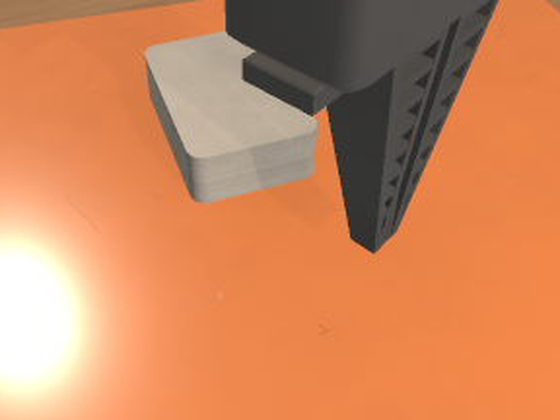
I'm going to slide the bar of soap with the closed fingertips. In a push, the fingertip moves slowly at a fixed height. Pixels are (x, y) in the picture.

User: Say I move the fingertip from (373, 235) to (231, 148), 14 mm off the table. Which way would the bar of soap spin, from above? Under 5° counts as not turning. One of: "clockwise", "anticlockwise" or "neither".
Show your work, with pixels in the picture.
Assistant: In the picture, it goes mostly left.
The center of mass is at (224, 107). Projected to the push's height, it's at (224, 101).
The push's line passes below the center of mass.
Pushing left, below the center of mass, turns it clockwise.
Answer: clockwise
